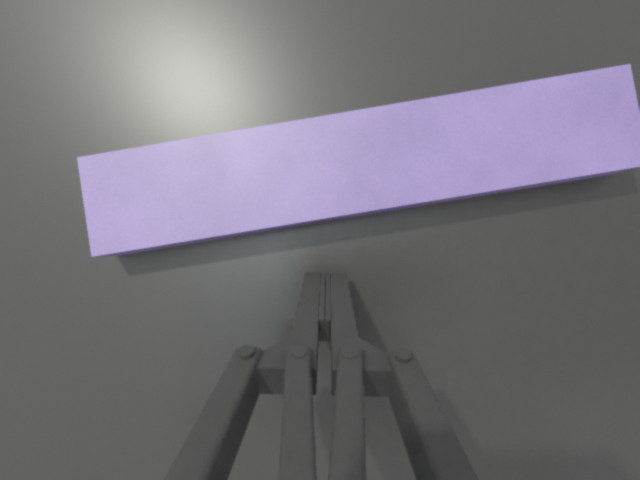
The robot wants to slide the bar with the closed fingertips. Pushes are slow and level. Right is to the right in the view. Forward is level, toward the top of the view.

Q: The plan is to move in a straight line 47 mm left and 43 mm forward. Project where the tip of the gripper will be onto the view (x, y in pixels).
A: (218, 183)

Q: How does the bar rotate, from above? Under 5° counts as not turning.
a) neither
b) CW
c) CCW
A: b

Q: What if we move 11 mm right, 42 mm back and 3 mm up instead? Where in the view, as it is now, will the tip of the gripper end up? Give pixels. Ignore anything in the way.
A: (350, 383)

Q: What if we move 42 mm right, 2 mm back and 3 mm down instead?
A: (421, 285)

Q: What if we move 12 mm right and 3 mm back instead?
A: (352, 289)

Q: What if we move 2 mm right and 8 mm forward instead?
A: (329, 263)
